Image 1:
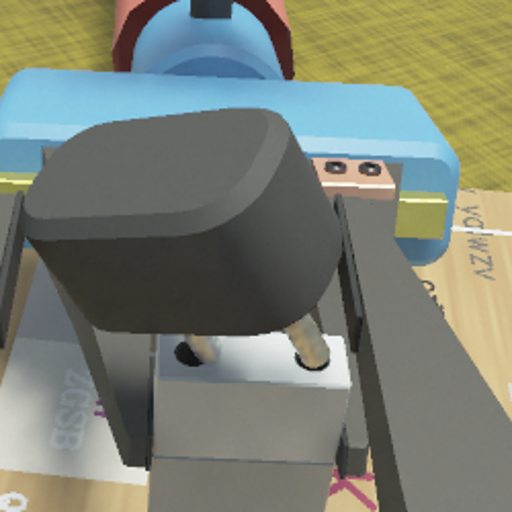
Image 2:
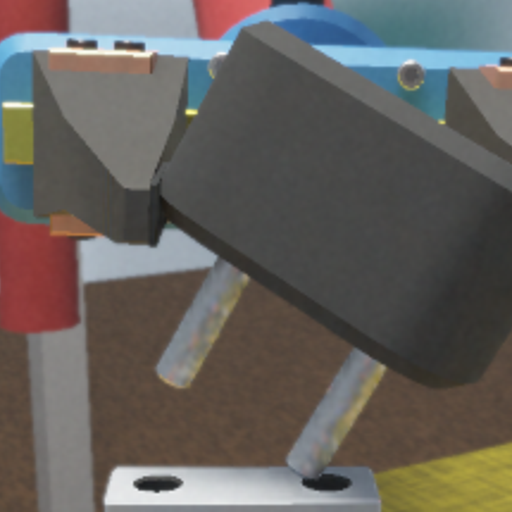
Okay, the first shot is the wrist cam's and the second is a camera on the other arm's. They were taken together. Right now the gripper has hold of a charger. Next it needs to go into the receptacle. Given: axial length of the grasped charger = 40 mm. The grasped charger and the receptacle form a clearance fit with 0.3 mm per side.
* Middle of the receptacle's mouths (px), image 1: [252, 355]
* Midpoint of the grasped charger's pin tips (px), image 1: [262, 355]
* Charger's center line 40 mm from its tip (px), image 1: [140, 163]
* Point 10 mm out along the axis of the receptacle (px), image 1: [258, 309]
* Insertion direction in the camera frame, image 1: [-0.05, 0.82, 0.57]
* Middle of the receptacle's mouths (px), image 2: [242, 483]
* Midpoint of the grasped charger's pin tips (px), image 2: [234, 425]
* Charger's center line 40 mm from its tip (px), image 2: [419, 111]
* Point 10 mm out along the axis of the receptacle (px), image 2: [241, 397]
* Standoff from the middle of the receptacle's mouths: 5.2 mm
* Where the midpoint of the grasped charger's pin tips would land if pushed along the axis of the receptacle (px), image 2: [234, 468]
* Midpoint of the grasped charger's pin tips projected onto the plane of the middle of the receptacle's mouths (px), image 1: [259, 379]
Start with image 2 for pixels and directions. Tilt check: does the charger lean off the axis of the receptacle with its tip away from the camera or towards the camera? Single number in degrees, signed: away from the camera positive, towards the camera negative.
1
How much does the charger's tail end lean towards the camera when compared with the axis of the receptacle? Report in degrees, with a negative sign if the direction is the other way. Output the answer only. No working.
1
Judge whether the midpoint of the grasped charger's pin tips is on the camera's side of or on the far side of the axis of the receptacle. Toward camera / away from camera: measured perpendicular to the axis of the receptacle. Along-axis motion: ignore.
Far side
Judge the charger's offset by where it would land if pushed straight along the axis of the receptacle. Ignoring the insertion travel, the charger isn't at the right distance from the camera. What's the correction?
Bring it closer to the camera.
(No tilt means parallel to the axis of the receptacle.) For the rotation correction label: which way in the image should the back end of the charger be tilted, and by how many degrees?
Left, 29°
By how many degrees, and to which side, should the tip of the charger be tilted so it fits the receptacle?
29° to the right
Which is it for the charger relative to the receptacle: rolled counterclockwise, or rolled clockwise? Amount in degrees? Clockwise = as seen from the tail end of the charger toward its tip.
Clockwise, 26°
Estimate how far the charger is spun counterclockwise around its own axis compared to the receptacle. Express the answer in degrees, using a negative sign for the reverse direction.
-26
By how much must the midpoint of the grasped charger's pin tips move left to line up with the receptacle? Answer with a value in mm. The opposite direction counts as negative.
-0.9
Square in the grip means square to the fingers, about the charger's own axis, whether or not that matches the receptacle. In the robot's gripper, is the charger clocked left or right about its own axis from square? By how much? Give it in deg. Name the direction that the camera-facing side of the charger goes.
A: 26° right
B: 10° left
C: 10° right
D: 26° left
D
